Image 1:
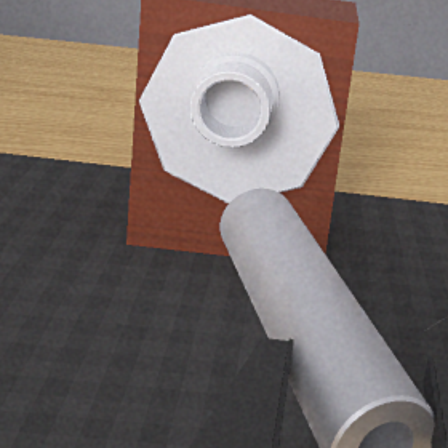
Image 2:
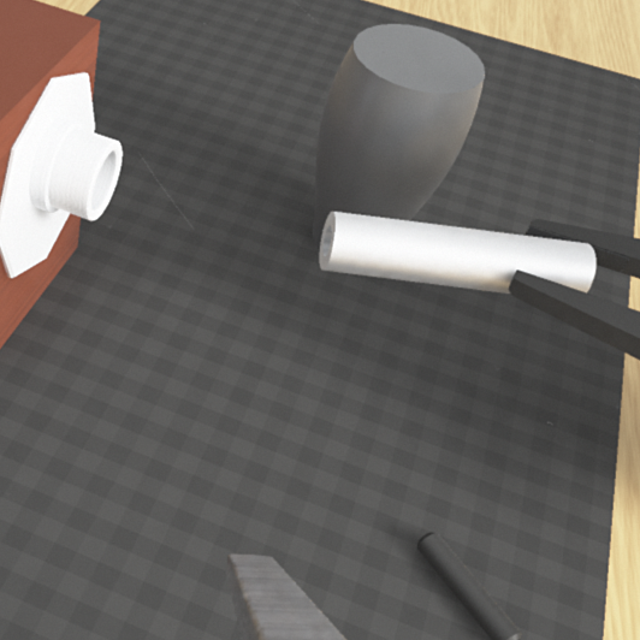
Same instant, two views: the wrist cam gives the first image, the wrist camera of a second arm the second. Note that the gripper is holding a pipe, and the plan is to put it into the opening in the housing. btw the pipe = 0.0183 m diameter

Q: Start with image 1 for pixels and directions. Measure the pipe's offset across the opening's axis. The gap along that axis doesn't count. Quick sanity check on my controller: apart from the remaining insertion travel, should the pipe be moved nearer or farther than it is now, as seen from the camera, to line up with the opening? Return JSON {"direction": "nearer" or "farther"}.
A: {"direction": "nearer"}
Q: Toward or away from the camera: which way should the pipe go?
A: Toward the camera
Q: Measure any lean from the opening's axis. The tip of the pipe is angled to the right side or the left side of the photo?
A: It is angled to the left side.
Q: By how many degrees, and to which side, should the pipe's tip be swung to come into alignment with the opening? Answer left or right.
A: 19 degrees, right
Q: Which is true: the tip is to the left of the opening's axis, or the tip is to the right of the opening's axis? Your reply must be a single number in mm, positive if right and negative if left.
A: 16.0
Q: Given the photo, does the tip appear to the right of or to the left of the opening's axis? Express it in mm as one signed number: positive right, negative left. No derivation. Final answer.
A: 16.0
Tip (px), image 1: [257, 222]
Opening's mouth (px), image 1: [230, 110]
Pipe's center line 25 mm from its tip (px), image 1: [286, 273]
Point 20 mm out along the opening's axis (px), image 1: [222, 130]
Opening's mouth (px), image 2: [105, 181]
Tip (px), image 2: [327, 240]
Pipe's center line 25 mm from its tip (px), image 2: [406, 250]
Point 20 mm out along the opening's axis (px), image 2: [163, 202]
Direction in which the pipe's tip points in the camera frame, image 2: [-0.99, -0.12, 0.00]
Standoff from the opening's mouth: 70.5 mm
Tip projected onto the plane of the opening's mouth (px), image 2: [123, 169]
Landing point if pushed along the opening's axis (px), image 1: [275, 130]
